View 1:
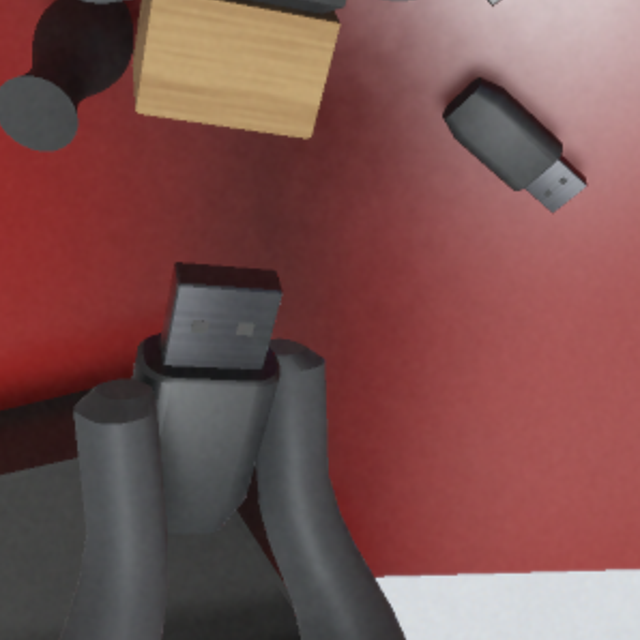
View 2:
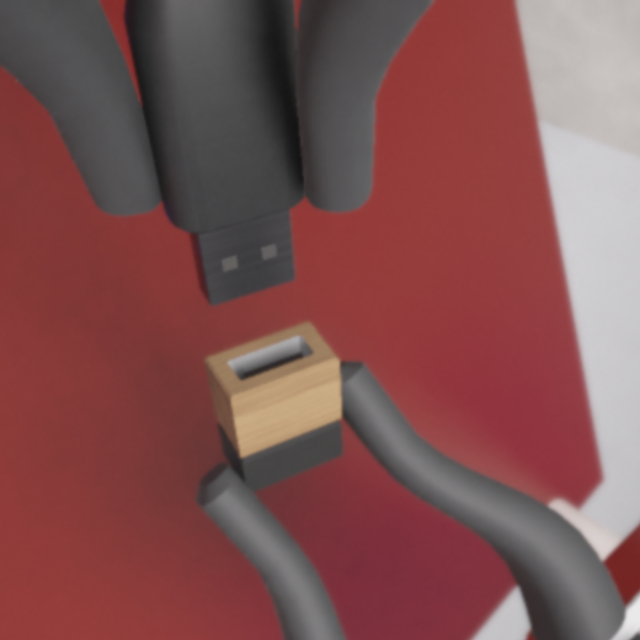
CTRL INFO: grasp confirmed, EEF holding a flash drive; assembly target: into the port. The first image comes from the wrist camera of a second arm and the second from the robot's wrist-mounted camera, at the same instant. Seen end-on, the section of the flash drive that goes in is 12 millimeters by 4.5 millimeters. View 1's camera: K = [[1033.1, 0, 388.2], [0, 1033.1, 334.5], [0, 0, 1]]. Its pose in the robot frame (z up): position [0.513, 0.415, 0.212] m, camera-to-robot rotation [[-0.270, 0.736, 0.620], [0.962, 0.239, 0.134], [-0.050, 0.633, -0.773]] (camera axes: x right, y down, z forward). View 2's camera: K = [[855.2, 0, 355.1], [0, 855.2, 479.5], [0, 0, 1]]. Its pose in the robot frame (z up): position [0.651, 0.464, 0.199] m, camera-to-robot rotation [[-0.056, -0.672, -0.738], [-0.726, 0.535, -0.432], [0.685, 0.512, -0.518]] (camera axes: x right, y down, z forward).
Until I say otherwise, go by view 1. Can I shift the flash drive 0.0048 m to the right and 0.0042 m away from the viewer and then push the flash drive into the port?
Not yet. That move goes the wrong way. Move the flash drive 0.0048 m to the left and 0.0042 m away from the viewer. Then slide it straight in.
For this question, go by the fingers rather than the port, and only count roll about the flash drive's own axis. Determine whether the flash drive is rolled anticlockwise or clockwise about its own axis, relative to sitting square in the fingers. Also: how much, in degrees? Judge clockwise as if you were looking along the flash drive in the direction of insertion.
25 deg anticlockwise
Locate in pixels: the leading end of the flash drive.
(229, 276)
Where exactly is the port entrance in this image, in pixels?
(220, 104)
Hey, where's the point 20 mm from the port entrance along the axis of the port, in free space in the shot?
(189, 258)
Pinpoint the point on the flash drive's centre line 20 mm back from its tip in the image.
(199, 405)
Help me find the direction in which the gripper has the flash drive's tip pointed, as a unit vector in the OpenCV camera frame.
[0.27, -0.77, -0.57]
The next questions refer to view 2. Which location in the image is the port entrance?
(271, 357)
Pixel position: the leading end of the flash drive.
(248, 284)
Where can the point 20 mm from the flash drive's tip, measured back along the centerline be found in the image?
(228, 141)
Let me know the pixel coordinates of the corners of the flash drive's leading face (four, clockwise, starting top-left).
(199, 288), (283, 262), (296, 281), (211, 308)
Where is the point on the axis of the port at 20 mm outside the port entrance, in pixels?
(257, 246)
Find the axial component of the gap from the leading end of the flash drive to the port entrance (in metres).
0.0184
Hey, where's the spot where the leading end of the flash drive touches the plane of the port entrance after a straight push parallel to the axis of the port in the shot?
(262, 386)
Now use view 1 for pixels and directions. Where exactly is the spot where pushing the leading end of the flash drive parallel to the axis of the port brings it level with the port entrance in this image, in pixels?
(262, 132)
